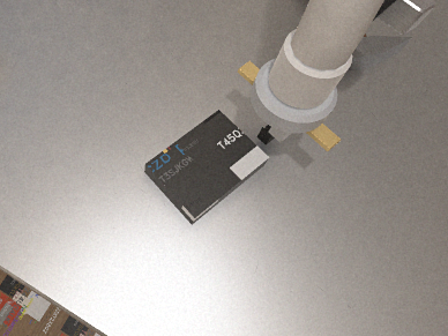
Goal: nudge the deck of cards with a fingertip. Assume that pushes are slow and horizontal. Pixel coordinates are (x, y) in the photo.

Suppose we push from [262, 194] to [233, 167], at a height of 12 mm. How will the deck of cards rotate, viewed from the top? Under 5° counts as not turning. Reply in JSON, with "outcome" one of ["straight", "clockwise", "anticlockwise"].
{"outcome": "anticlockwise"}
